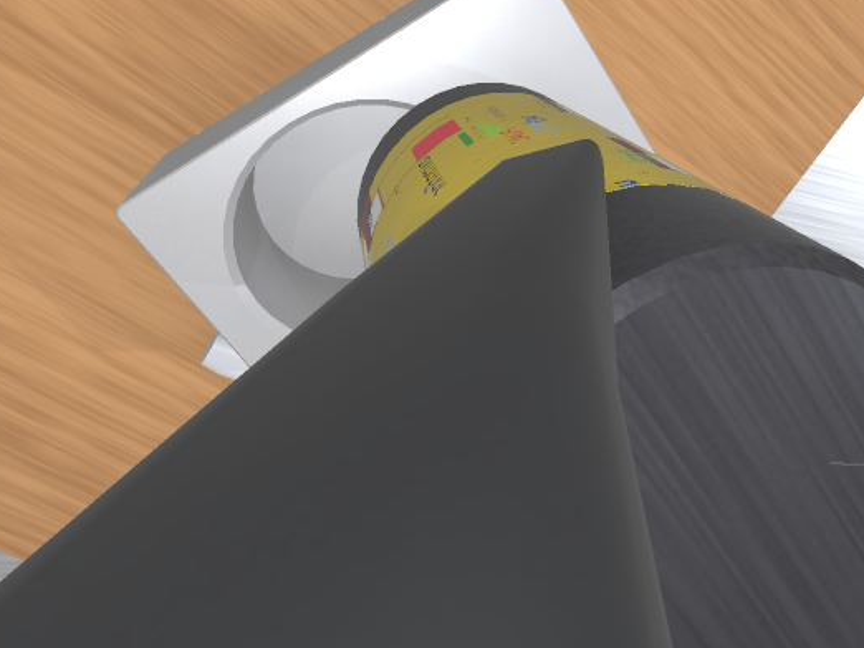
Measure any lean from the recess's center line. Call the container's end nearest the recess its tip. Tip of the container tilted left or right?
Left
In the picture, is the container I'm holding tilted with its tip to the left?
Yes
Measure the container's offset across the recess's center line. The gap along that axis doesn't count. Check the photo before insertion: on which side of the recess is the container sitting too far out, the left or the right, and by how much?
The right, 30.3 mm
